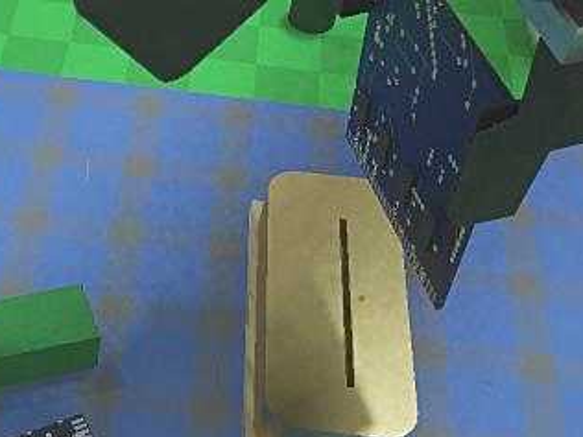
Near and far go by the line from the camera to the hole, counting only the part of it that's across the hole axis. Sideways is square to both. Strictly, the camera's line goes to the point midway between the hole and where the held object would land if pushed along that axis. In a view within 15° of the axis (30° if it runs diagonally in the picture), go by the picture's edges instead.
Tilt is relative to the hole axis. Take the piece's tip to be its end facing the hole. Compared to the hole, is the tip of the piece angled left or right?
Right.
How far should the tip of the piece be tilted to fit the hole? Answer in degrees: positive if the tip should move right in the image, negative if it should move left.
-8°
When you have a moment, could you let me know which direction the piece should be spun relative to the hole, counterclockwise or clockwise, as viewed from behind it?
Clockwise
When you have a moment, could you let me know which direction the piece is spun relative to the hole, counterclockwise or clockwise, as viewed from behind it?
Counterclockwise
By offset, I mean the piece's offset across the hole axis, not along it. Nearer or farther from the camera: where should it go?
farther
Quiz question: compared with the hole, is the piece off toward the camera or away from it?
Toward it
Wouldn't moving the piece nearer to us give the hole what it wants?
No
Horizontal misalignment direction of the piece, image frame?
right
